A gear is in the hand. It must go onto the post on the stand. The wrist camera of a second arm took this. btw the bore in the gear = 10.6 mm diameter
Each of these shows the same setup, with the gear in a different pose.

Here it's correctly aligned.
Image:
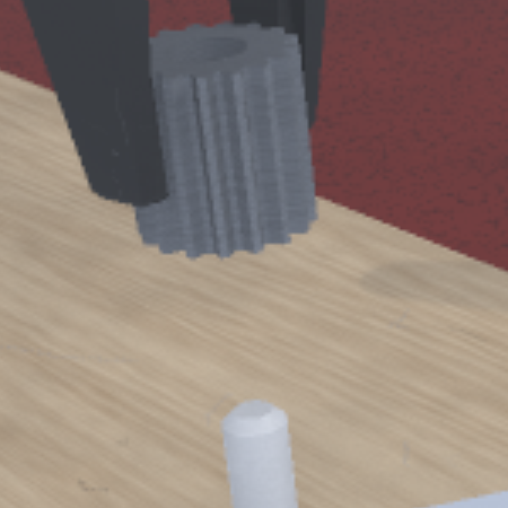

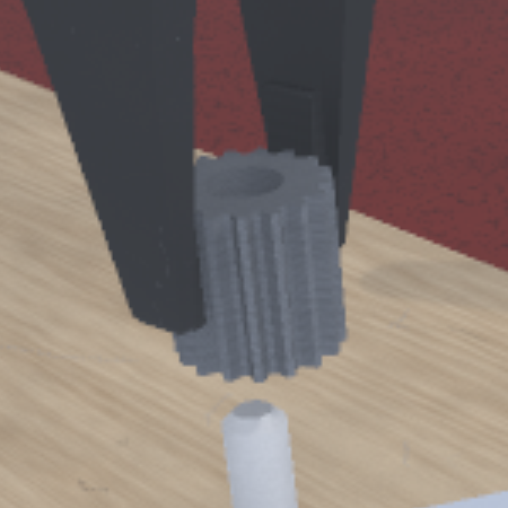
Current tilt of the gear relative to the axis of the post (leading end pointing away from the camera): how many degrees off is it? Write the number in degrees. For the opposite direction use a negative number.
2

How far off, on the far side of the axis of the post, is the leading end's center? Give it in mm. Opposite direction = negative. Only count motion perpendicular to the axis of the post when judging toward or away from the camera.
1.9

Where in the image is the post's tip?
[252, 409]

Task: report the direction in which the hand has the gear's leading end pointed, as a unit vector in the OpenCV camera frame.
[0.04, 0.86, 0.51]

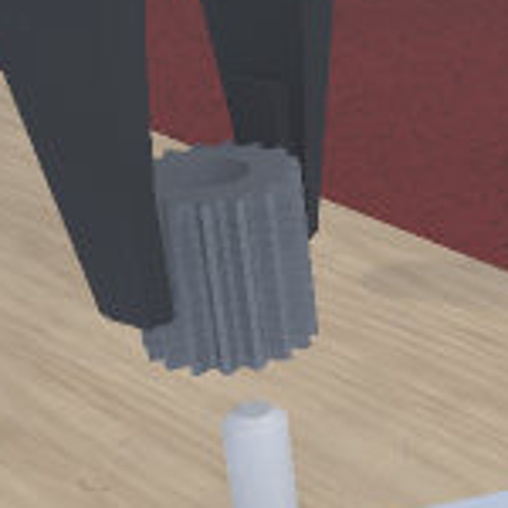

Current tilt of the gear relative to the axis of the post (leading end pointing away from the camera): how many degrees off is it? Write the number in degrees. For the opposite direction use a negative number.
0

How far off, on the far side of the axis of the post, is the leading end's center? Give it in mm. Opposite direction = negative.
-1.0

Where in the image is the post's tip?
[252, 409]

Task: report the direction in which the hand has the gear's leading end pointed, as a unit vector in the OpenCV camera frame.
[0.05, 0.88, 0.48]

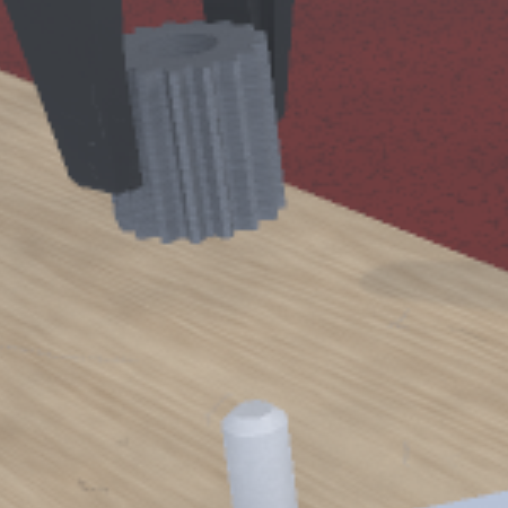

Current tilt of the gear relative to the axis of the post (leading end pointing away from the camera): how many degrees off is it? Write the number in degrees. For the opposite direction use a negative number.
0

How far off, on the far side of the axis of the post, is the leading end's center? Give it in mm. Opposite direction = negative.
14.1

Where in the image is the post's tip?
[252, 409]

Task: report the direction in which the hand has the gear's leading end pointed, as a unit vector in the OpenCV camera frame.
[0.05, 0.88, 0.48]

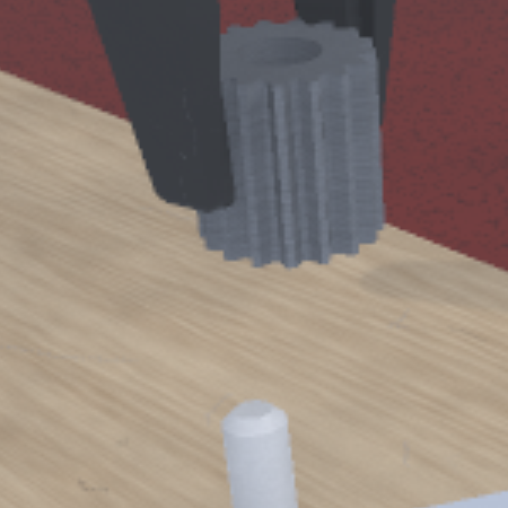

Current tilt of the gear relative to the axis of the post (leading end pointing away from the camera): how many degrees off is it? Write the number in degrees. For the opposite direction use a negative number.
3

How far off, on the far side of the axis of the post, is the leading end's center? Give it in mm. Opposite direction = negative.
-8.7

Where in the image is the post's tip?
[252, 409]

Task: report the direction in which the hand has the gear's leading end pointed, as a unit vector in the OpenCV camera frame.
[0.01, 0.86, 0.52]

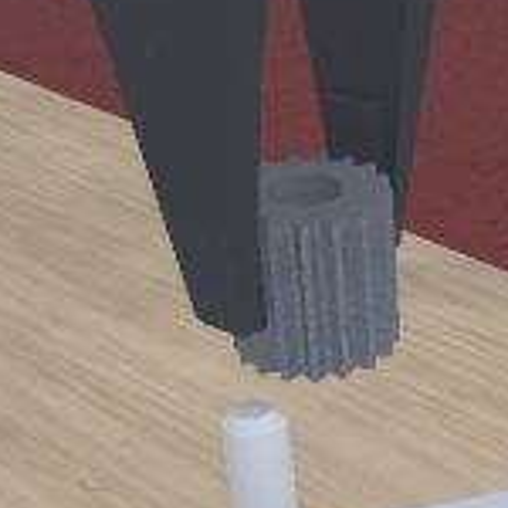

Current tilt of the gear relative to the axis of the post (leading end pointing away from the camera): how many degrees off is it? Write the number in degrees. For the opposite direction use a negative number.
4

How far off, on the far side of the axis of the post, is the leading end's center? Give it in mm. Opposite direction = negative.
9.7

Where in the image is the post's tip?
[252, 409]

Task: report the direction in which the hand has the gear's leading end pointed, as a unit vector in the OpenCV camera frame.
[0.02, 0.85, 0.53]

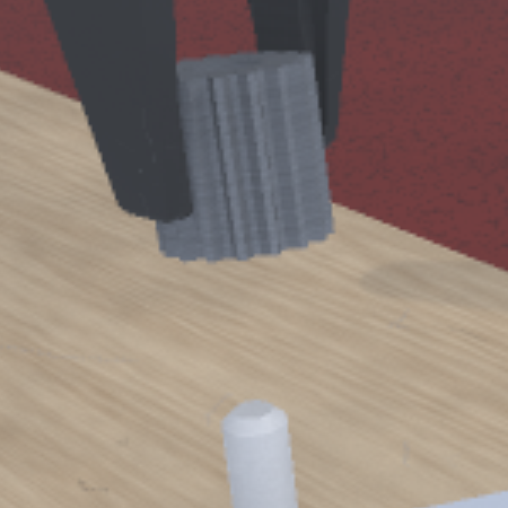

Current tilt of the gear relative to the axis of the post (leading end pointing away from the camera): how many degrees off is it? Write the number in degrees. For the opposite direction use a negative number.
-10

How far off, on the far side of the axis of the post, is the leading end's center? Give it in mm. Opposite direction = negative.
4.1

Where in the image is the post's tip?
[252, 409]

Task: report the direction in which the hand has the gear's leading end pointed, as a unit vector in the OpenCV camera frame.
[0.09, 0.94, 0.32]

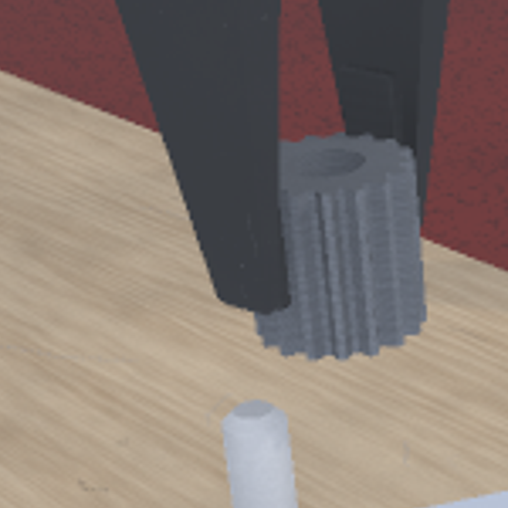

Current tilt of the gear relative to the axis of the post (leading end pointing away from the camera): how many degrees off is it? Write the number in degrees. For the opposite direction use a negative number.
0

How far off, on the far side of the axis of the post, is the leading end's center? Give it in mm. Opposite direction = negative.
3.0

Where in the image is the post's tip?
[252, 409]

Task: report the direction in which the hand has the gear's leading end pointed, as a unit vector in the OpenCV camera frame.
[0.05, 0.88, 0.48]
